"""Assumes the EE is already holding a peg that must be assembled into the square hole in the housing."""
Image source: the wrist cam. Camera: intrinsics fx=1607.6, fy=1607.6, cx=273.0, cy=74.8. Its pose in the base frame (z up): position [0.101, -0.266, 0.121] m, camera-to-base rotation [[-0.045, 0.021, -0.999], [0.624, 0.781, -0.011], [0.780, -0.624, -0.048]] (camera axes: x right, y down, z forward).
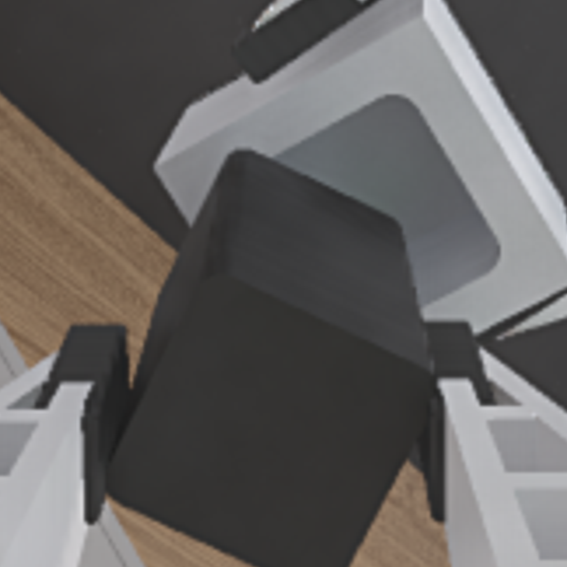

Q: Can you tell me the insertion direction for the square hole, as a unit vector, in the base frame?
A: [-0.97, -0.14, 0.19]
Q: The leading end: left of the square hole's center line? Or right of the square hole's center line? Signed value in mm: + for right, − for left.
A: -8.0
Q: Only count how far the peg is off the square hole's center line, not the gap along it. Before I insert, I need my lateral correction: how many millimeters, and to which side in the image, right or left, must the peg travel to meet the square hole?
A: 8.0 mm, right
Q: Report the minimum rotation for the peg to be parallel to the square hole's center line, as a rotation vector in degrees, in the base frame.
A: [-1, 7, 1]
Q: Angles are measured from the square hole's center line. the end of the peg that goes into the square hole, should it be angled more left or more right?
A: right
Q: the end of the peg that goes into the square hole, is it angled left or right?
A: left
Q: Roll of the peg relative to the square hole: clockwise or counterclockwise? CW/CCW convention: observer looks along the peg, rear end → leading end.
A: counterclockwise
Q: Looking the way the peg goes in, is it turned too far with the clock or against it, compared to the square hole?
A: Against it
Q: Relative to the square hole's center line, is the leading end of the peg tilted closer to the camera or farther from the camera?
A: farther
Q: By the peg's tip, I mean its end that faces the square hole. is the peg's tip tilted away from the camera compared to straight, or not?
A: yes
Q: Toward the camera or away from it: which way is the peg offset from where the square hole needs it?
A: Away
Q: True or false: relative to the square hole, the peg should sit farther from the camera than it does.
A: False
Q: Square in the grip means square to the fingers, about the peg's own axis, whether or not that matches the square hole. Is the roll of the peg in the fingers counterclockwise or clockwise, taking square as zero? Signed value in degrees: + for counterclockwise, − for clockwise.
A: -27
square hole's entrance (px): (365, 223)
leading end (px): (279, 268)
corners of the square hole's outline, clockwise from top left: (221, 185), (403, 83), (511, 261), (329, 356)
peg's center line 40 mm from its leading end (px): (271, 407)
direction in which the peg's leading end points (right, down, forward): [0.02, -0.17, 0.99]
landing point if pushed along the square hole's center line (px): (280, 262)
